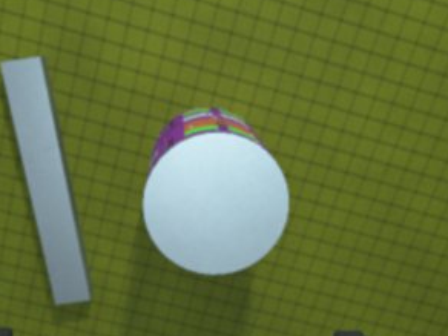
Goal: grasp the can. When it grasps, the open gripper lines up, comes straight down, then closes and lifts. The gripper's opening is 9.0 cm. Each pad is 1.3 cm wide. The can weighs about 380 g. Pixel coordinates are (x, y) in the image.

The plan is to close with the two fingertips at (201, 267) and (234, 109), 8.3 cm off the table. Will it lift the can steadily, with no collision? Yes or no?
Yes
